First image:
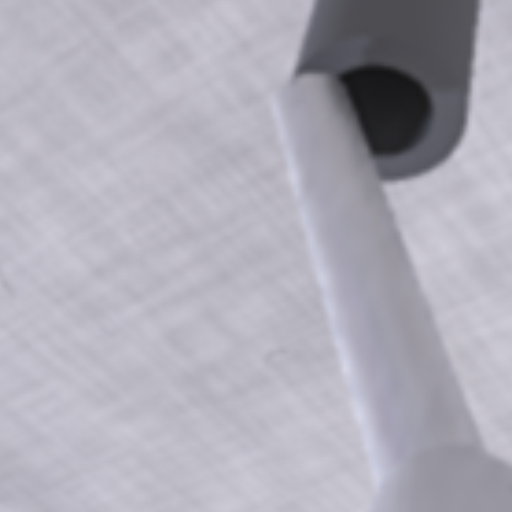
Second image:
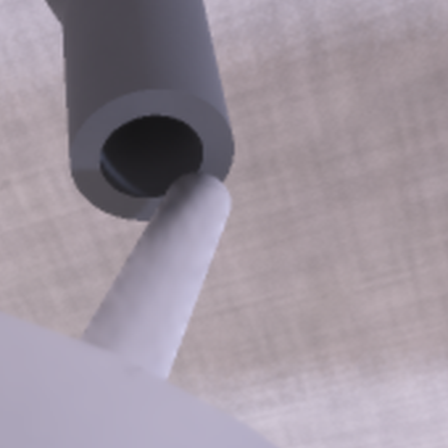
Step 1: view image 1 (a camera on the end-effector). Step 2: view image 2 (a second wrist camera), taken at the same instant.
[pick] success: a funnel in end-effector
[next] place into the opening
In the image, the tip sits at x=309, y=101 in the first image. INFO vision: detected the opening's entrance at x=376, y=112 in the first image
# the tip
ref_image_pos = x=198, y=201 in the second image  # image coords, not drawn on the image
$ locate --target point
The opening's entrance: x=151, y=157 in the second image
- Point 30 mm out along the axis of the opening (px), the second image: x=179, y=373
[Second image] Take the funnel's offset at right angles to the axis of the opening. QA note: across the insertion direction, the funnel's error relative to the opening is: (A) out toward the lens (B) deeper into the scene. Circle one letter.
B
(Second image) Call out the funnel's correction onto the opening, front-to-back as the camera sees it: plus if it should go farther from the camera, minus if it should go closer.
-4.6 mm
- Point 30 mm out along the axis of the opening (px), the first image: x=331, y=364
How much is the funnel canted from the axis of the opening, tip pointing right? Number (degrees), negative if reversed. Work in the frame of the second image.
15.2
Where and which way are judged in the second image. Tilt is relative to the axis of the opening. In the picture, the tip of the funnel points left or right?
right
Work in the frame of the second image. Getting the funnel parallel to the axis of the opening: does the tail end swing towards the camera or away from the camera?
Away
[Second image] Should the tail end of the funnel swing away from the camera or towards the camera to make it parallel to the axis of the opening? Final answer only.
Away
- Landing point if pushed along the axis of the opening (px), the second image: x=195, y=187
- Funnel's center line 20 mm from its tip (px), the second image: x=152, y=297
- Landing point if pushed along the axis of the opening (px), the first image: x=314, y=85
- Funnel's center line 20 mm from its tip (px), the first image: x=366, y=276
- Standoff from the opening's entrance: 0.0024 m
